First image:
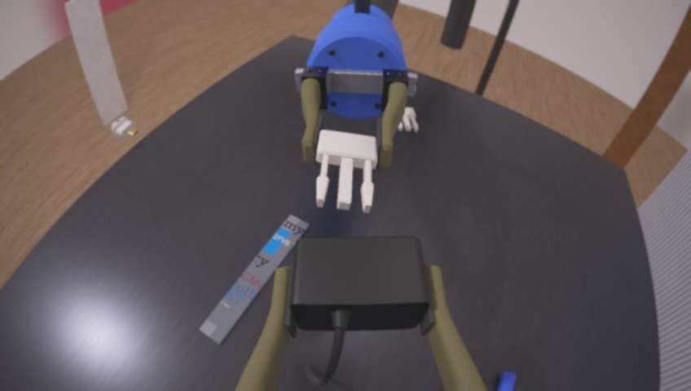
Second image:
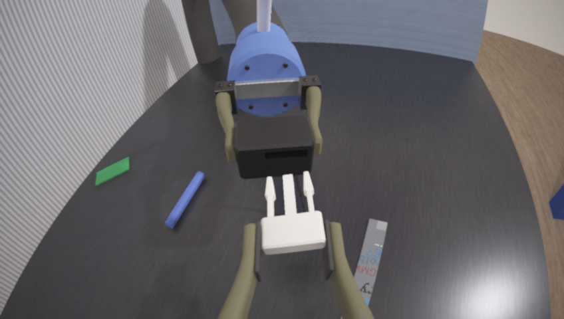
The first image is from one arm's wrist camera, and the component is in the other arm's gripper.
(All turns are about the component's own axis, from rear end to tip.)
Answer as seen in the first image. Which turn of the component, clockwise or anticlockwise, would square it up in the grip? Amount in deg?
9° anticlockwise
